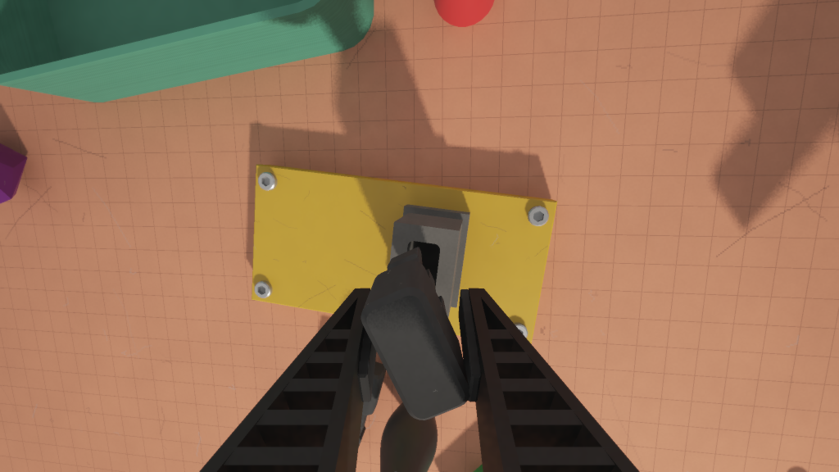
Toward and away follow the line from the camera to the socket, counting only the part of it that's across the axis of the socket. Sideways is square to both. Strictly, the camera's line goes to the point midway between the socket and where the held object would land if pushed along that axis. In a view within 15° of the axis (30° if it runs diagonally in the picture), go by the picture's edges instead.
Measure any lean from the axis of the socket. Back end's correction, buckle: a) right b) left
b
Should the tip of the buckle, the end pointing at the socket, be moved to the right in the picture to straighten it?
Yes
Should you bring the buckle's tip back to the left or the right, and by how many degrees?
The right, 8°
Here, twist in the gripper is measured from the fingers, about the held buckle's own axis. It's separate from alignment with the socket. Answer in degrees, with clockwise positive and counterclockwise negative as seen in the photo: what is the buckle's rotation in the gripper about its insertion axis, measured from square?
-24°
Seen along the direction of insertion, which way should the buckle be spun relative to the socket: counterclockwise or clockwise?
It should be spun clockwise.
